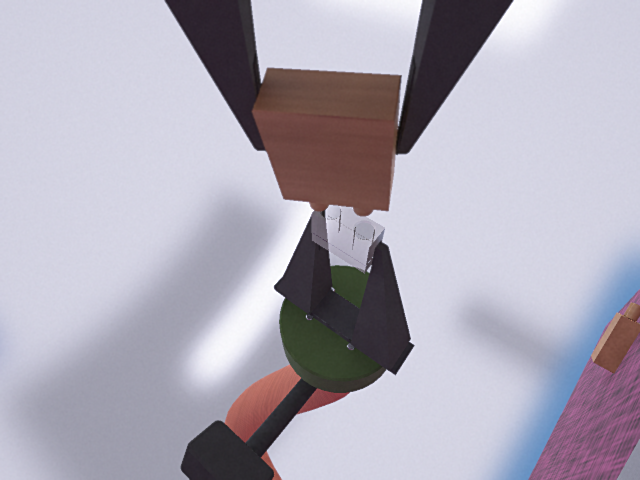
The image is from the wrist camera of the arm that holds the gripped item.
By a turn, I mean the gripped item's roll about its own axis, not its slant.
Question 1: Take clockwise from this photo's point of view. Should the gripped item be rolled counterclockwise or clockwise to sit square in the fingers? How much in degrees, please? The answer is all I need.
counterclockwise, 9.1°
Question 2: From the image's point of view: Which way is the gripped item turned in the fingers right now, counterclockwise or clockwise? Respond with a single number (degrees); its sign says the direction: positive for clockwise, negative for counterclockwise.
9.1
